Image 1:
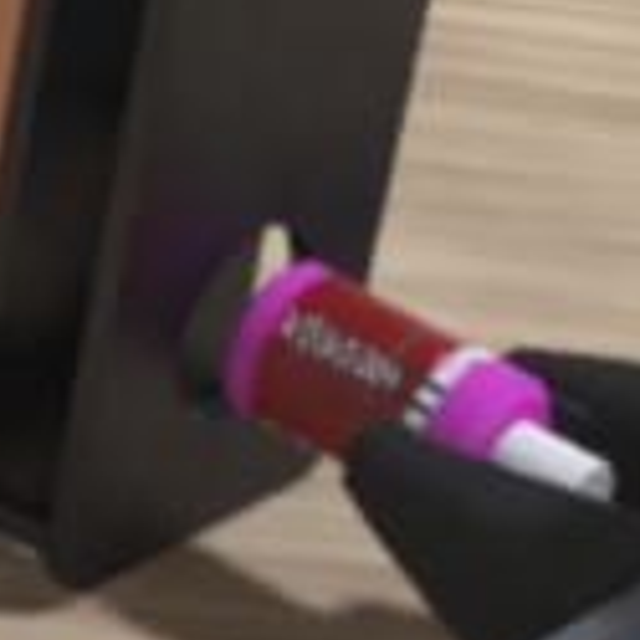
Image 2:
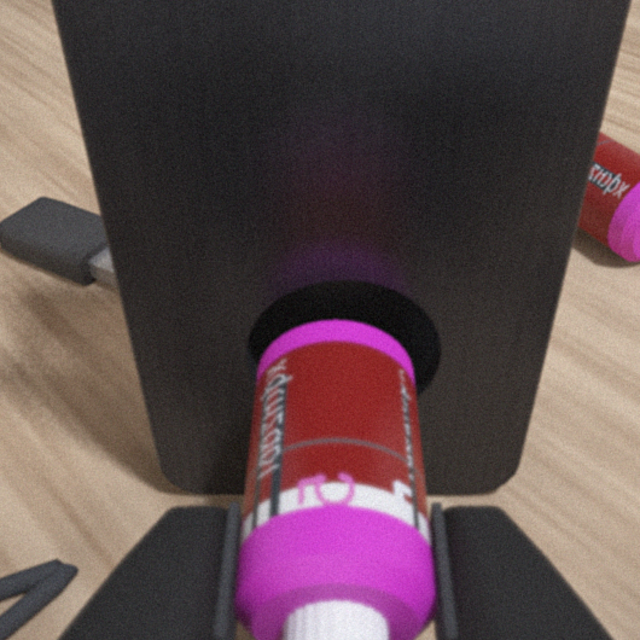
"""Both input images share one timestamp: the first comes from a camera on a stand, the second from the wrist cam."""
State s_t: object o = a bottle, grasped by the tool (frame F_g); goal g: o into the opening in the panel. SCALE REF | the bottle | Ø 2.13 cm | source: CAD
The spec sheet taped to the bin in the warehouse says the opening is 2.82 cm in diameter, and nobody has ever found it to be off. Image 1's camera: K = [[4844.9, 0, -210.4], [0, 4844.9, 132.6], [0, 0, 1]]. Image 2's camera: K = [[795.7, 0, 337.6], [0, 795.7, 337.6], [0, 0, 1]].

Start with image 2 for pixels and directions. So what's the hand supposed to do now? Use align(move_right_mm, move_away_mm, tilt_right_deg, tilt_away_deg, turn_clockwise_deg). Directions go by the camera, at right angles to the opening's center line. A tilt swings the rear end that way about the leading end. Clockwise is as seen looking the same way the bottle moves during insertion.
align(1.2, 1.6, 0, 0, 0)

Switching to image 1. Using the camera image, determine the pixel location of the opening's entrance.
(244, 324)

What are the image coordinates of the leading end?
(266, 330)

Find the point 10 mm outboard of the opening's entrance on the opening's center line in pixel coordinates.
(305, 357)

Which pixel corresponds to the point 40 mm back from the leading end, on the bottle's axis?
(518, 466)

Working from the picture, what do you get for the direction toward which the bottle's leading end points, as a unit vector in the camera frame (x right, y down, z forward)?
[-0.73, -0.40, 0.55]

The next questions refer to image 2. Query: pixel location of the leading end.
(335, 369)

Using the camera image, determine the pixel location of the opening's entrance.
(343, 357)

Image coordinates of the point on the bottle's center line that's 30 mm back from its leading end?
(335, 557)

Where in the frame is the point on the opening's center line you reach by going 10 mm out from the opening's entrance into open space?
(344, 407)

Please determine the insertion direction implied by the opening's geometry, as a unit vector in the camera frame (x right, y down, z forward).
[0.00, -0.67, 0.75]

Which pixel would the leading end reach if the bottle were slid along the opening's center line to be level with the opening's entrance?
(335, 348)

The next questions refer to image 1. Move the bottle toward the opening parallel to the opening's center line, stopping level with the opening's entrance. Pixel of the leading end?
(241, 316)

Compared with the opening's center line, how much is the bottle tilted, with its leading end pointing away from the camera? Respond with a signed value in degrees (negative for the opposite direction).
0
